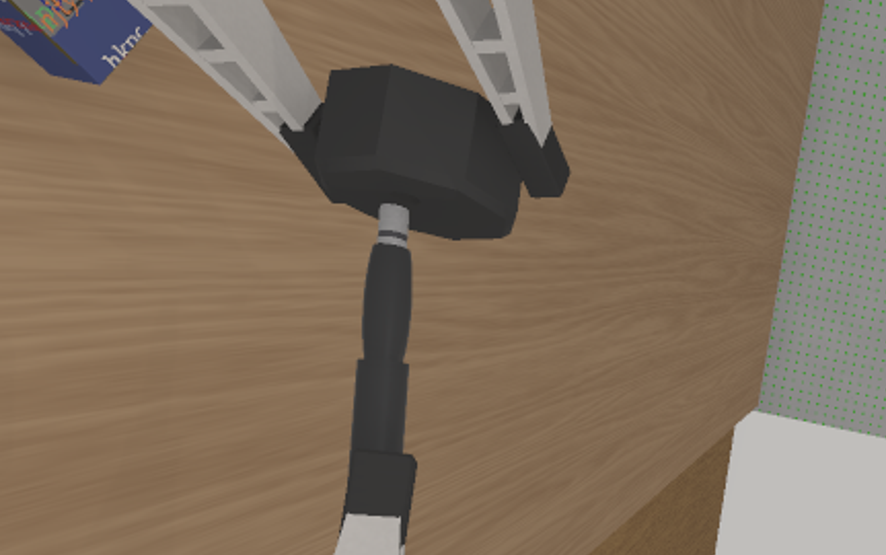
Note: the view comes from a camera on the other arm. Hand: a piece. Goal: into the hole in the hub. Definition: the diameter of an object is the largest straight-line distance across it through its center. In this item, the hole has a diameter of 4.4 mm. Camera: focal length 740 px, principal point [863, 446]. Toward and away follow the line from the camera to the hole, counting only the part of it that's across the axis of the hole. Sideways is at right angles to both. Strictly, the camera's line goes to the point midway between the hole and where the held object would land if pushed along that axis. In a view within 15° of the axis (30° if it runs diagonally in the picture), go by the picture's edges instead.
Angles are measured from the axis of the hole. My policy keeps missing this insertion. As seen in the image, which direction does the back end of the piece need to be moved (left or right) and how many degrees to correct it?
Left, 4 degrees
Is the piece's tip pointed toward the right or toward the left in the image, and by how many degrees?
Toward the left, 4°
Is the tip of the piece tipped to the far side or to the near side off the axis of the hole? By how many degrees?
0°
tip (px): [394, 208]
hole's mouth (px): [405, 197]
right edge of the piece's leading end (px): [409, 211]
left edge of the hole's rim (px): [389, 193]
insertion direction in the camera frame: [0.08, -0.99, 0.13]
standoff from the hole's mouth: 2.0 mm
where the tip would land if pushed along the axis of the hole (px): [396, 196]
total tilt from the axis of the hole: 4°
